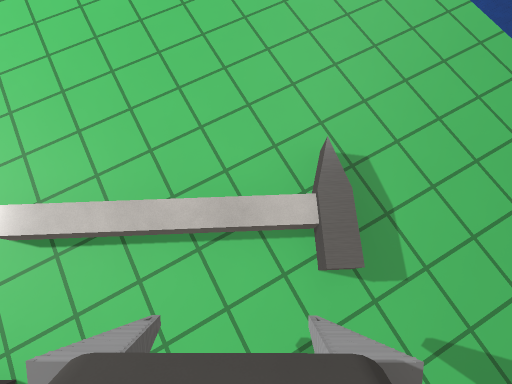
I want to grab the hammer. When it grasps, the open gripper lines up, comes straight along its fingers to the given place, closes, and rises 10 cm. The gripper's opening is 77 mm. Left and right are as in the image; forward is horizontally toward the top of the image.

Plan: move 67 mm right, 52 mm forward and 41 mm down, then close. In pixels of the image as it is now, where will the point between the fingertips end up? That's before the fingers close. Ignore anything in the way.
(332, 234)

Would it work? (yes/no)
yes

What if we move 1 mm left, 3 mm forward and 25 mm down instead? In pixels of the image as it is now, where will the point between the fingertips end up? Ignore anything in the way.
(236, 309)

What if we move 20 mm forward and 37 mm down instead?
(239, 280)
